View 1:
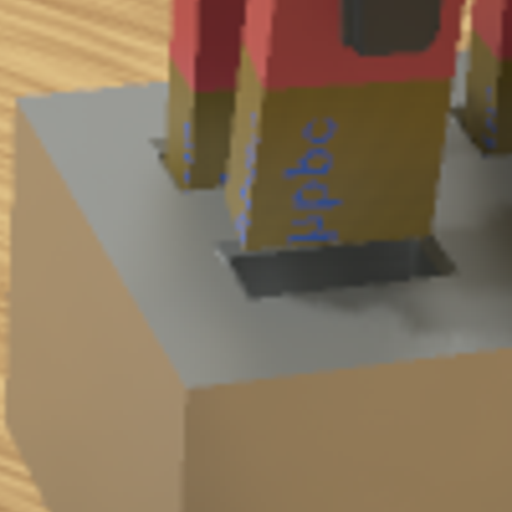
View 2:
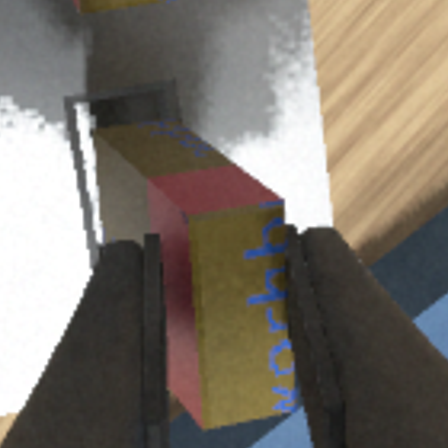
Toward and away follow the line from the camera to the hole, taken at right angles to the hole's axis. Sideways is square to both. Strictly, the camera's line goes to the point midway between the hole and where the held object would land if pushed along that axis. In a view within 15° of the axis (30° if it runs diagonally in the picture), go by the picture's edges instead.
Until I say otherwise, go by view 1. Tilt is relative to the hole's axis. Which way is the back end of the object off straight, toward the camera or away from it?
Toward the camera, by 8.2°.

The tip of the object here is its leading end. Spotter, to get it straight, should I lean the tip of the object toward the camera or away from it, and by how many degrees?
Toward the camera, 8.2°

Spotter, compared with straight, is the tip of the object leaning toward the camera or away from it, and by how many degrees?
Away from the camera, 8.2°

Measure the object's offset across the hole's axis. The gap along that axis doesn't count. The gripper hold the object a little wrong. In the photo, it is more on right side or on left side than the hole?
Left side

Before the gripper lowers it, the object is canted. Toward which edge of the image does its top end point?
Right

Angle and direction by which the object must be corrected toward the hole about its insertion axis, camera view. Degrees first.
3.8° counterclockwise

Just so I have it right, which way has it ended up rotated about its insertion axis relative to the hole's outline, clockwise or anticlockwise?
Clockwise

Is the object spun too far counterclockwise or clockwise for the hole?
Clockwise
